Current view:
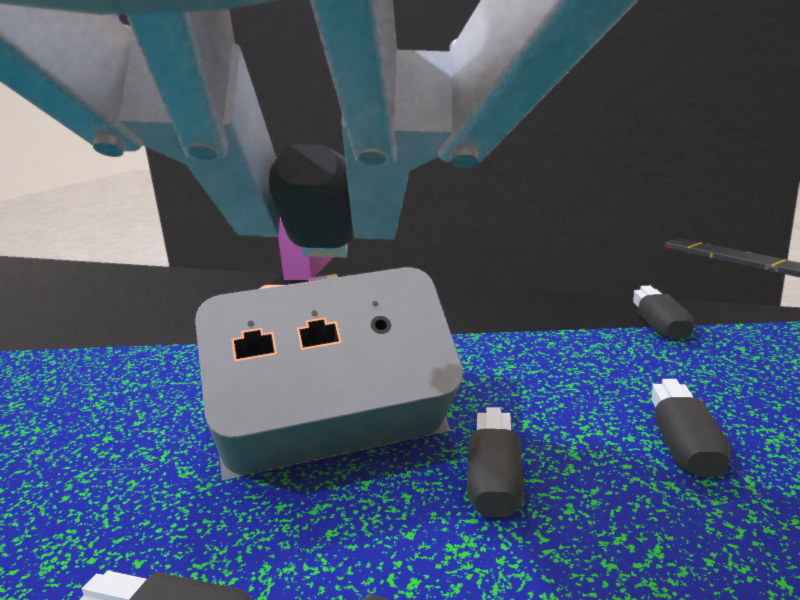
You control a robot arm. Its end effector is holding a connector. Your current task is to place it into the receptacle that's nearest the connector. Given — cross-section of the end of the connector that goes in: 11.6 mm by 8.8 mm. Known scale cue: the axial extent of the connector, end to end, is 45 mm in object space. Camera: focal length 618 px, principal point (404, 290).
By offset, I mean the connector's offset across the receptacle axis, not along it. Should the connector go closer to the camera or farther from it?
Closer
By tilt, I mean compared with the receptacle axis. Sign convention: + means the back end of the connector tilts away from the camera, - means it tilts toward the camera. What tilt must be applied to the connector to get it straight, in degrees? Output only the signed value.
+16.1
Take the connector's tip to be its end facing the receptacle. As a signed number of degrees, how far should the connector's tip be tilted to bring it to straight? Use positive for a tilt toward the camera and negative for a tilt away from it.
+16.1°
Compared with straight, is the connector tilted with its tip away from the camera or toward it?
It's tilted with its tip away from the camera.
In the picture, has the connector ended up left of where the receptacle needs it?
No
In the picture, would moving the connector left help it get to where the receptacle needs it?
Yes
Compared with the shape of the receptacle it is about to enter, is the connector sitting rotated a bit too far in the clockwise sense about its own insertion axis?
Yes
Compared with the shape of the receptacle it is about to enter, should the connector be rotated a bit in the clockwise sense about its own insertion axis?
No
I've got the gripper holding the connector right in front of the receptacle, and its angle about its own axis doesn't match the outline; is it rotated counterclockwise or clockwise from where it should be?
It's rotated 14.5° clockwise from where it should be.
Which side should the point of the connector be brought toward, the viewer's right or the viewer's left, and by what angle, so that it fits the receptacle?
The viewer's left, 5.4°
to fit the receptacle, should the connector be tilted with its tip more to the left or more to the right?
left
